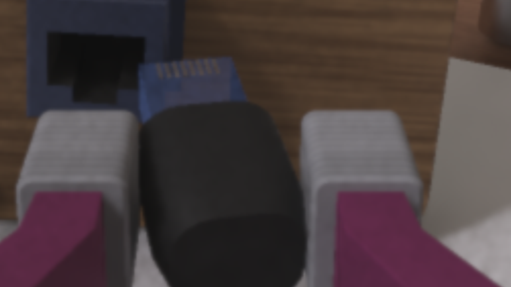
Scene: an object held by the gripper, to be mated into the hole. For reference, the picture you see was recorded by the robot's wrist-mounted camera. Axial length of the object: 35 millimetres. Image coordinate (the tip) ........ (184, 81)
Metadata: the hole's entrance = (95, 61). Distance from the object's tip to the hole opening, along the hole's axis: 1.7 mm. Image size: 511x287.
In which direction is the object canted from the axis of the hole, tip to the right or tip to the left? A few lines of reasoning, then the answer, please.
Tip at (184, 81)
30 mm back along its center line: (229, 234)
If it were straight, that would be at (176, 196)
The difference has a component of 60.2 px to the right
At about 9.66 px/mm, that's 60.2 / 9.66 = 6.2 mm
Its rear end leans asin(6.2 / 30) = 12° that way, so its tip points to the left
Answer: left
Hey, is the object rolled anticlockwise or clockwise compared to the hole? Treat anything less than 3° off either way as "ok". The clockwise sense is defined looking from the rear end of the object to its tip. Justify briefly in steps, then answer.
Across its tip, its midline runs from (138, 85) to (230, 77)
Matched to the hole, that would run from (138, 83) to (229, 80)
So it's rolled about 4° anticlockwise
Answer: anticlockwise
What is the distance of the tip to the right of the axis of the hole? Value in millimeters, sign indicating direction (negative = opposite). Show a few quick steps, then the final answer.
Tip at (184, 81), hole at (95, 61)
Gap along the axis ≈ 1.7 mm
Pushed straight in, it lands at (185, 76)
Its miss has a component of 90.7 px to the right
Scale that way ≈ 7.91 px/mm
Offset = 90.7 / 7.91 = 11.5 mm
Answer: 11.5
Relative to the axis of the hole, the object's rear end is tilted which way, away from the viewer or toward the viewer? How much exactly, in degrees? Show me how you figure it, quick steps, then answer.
Tip at (184, 81)
30 mm back along its center line: (229, 234)
If it were straight, that would be at (176, 196)
The difference has a component of 34.0 px away from the viewer
At about 8.55 px/mm, that's 34.0 / 8.55 = 4.0 mm
Its rear end leans asin(4.0 / 30) = 8° that way, so its tip points toward the viewer
Answer: away, 8°
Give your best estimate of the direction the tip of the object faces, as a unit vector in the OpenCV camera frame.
[-0.18, -0.51, 0.84]
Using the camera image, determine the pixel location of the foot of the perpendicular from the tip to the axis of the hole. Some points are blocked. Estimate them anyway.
(94, 66)
